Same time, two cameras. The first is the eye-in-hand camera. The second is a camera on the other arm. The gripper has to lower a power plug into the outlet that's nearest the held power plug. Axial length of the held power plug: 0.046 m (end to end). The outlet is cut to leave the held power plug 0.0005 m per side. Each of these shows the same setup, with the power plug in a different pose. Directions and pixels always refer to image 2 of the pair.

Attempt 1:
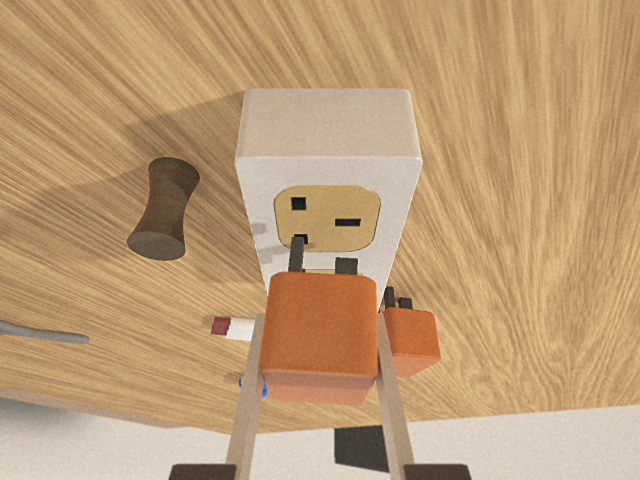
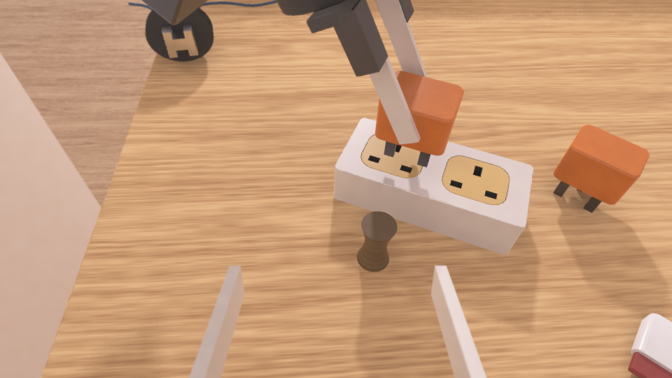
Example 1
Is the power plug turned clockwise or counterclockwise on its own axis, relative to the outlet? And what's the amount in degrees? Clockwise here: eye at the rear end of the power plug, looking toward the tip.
0.0°
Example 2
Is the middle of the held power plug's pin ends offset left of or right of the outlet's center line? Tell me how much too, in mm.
right, 9.3 mm
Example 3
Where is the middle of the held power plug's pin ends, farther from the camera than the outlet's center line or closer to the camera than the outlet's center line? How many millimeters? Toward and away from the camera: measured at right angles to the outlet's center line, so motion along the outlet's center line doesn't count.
closer, 1.6 mm
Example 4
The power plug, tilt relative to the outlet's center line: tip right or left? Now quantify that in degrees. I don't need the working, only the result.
right, 0.5°
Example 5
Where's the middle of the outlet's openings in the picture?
(394, 154)
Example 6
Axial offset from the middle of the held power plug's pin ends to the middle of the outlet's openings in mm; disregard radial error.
9.3 mm

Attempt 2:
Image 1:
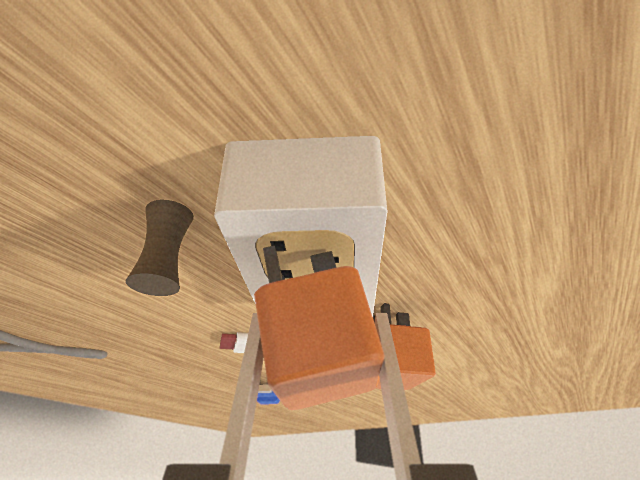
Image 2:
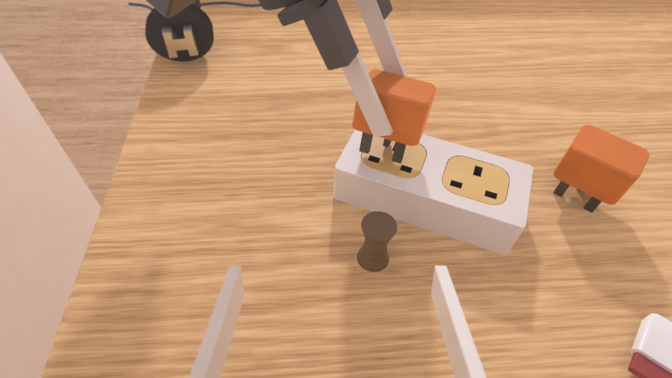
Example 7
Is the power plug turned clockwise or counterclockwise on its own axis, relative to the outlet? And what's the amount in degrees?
counterclockwise, 0.7°
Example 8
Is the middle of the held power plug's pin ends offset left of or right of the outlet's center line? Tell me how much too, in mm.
left, 7.1 mm
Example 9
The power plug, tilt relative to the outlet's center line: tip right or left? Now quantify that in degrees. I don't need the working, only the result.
left, 2.5°
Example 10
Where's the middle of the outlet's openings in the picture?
(394, 154)
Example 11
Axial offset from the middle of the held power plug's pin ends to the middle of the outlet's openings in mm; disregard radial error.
3.6 mm

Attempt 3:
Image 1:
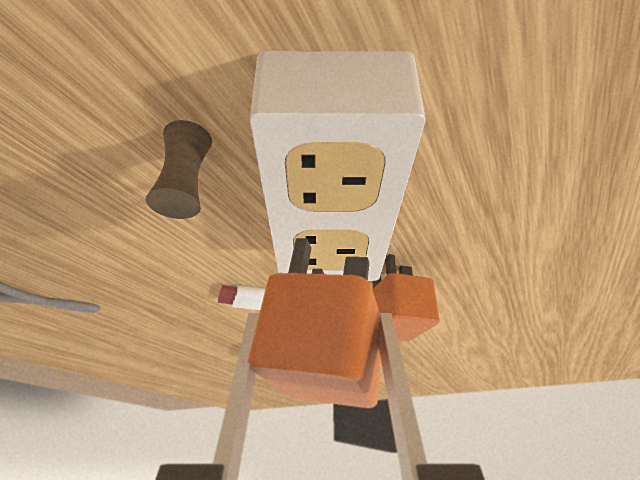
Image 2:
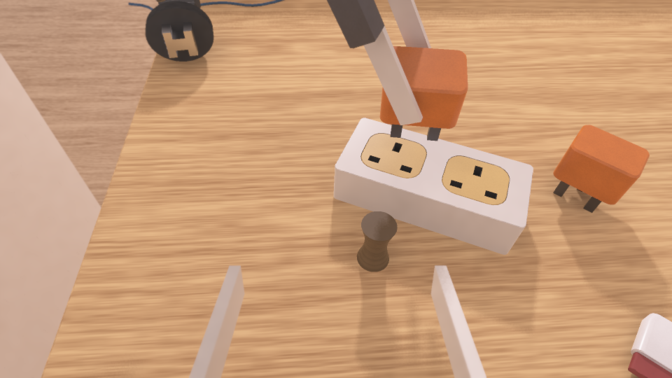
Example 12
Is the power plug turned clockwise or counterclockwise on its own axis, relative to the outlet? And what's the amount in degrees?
counterclockwise, 14.4°
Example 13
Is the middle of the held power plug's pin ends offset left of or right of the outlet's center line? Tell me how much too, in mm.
right, 8.6 mm
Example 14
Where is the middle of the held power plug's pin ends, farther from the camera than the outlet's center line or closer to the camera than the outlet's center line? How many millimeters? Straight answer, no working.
closer, 0.2 mm
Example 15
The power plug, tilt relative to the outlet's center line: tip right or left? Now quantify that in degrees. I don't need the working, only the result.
right, 1.3°
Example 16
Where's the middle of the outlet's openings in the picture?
(394, 154)
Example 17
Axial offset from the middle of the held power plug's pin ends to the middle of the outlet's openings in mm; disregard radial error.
28.5 mm

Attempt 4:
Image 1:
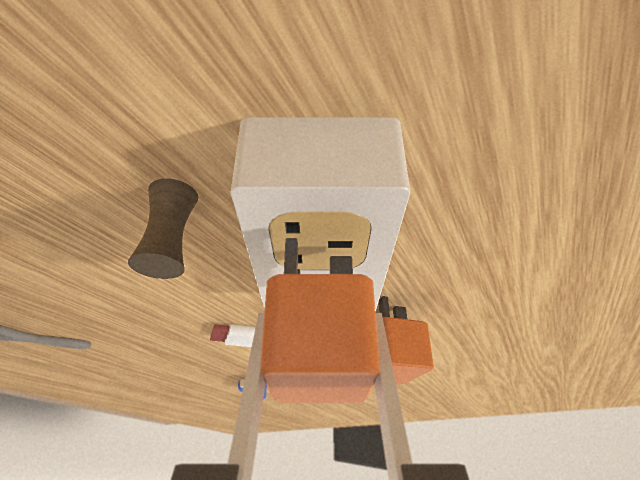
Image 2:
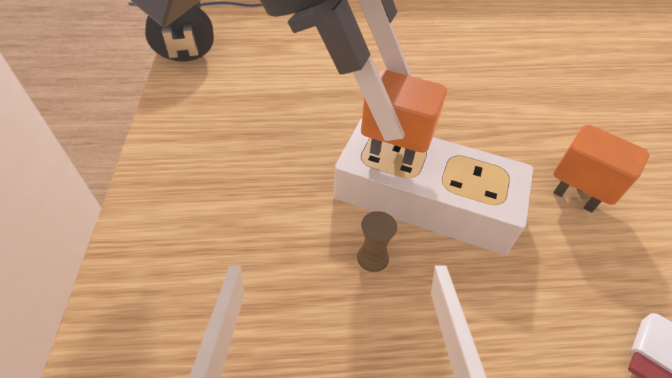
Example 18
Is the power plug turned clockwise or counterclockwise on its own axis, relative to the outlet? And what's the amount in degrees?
0.0°
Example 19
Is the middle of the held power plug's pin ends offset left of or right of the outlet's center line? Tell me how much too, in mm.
0.0 mm
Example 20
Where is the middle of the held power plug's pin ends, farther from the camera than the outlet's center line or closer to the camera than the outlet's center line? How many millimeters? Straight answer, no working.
0.0 mm
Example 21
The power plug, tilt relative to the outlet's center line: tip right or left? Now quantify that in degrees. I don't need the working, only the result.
0.0°
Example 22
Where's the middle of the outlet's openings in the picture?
(394, 154)
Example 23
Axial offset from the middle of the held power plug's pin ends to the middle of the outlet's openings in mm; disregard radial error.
5.9 mm

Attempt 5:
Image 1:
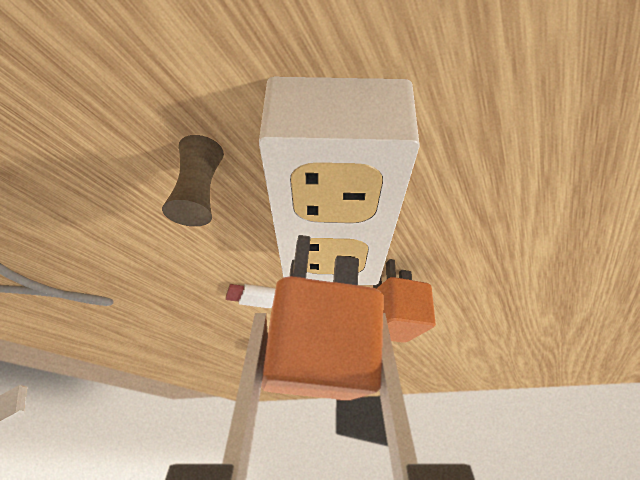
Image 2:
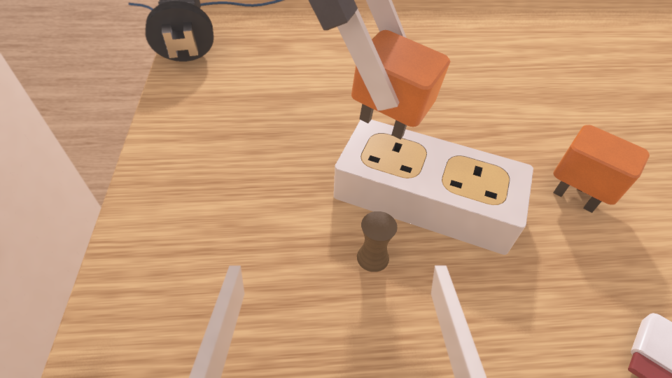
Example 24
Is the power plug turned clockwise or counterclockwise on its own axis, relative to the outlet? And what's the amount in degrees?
clockwise, 9.1°
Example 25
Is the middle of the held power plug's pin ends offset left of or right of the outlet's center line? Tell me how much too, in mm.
left, 7.8 mm
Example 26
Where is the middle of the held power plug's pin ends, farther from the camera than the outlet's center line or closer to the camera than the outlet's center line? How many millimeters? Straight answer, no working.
closer, 1.9 mm
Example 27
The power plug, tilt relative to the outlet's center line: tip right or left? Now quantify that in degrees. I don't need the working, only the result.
left, 4.1°
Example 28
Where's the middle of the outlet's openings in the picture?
(394, 154)
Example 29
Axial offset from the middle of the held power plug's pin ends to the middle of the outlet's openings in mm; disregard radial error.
31.2 mm
